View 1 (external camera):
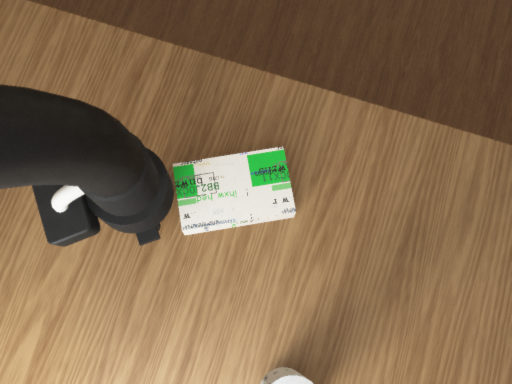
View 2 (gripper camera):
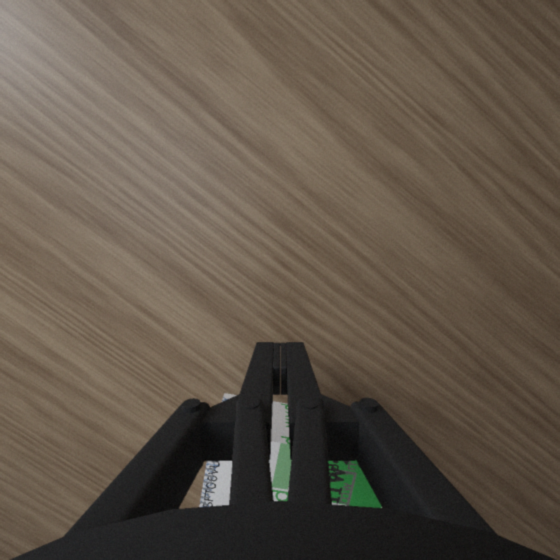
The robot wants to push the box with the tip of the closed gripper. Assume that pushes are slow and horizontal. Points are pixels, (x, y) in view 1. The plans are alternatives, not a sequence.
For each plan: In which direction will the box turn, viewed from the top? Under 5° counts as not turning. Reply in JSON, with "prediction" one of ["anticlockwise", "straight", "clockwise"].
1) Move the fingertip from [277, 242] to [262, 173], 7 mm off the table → {"prediction": "anticlockwise"}
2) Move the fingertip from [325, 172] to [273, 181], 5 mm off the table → {"prediction": "straight"}
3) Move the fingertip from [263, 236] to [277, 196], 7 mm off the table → {"prediction": "anticlockwise"}
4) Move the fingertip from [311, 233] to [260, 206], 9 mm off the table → {"prediction": "anticlockwise"}
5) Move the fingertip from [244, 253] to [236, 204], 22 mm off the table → {"prediction": "straight"}
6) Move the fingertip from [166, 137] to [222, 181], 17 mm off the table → {"prediction": "anticlockwise"}
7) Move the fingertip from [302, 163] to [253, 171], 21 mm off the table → {"prediction": "anticlockwise"}
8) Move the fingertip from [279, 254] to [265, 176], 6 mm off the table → {"prediction": "anticlockwise"}
